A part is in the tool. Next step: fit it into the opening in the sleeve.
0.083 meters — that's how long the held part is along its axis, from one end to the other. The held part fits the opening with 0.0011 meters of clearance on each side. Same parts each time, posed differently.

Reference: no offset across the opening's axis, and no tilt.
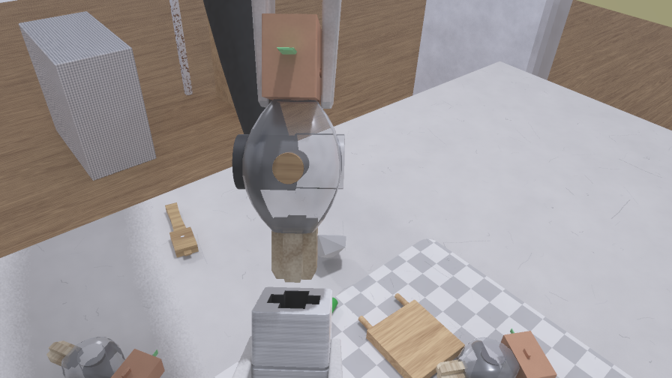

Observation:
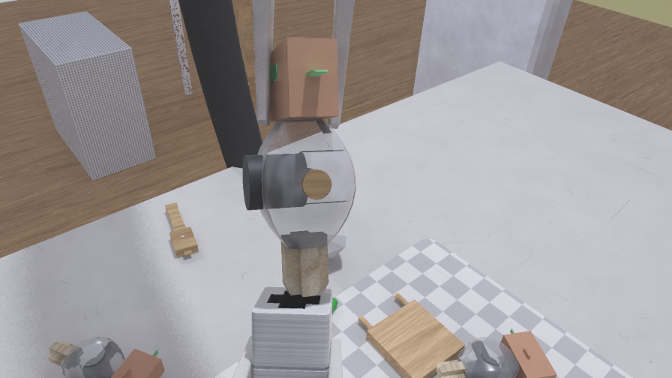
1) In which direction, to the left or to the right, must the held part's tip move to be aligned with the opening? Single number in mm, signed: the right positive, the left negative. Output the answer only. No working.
-3.9

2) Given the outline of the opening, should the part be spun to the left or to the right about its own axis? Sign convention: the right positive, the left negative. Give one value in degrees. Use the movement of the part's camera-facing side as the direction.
-19

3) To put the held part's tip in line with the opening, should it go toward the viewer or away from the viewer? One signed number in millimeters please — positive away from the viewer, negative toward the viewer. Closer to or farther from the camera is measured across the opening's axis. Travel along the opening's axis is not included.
-2.9
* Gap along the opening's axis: 1.8 mm

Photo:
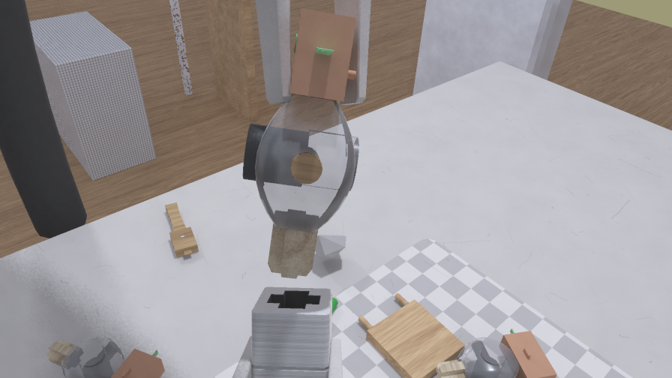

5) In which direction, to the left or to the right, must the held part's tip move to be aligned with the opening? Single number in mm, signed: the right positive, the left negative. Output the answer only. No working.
2.0

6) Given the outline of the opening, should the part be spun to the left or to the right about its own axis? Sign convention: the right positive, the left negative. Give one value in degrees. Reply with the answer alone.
-7

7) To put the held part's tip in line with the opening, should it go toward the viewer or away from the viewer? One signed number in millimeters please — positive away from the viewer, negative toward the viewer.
-0.7
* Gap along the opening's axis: 9.5 mm

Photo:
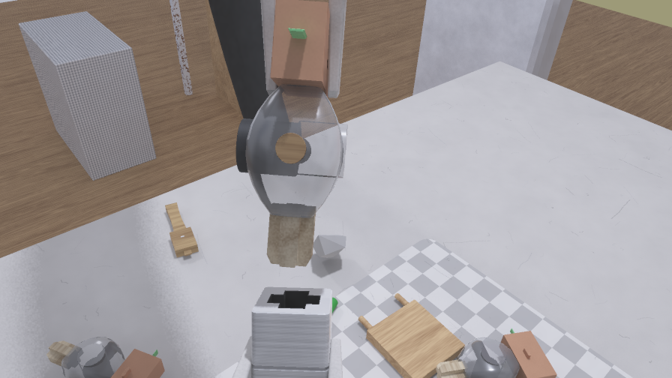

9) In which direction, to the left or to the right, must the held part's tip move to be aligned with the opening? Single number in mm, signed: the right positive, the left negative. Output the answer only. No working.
1.9

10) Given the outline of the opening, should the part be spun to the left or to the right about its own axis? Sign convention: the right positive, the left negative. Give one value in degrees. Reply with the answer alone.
0

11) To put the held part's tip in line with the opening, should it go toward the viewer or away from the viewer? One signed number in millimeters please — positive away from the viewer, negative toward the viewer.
-1.2
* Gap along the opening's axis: 12.2 mm

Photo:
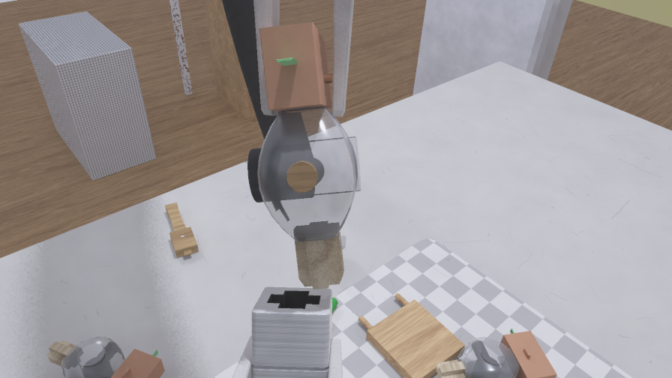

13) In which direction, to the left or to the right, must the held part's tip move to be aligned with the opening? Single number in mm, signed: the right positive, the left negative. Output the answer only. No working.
-9.7

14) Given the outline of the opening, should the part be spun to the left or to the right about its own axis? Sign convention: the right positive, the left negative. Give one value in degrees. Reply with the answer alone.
3

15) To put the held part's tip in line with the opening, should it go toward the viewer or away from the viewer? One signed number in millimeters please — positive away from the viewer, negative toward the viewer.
-0.2
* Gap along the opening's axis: 5.6 mm

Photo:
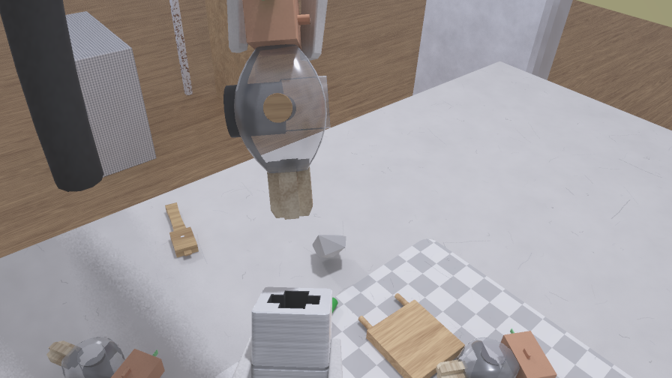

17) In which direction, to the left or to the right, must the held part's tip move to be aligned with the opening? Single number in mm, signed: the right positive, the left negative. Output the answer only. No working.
0.8

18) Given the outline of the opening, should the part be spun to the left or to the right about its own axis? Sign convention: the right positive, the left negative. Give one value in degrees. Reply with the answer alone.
-3

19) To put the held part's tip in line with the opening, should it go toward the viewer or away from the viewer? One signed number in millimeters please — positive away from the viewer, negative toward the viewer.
-14.6
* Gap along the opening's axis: 26.6 mm

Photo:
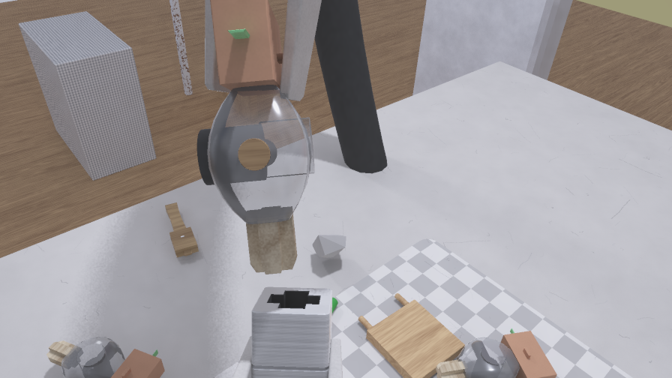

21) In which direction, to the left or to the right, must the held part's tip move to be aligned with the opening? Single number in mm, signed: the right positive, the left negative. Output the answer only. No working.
6.6

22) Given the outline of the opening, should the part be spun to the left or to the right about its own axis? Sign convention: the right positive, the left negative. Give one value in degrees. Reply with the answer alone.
-3

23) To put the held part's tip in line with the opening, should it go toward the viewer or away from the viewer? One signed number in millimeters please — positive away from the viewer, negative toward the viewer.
2.9
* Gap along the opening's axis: 11.6 mm
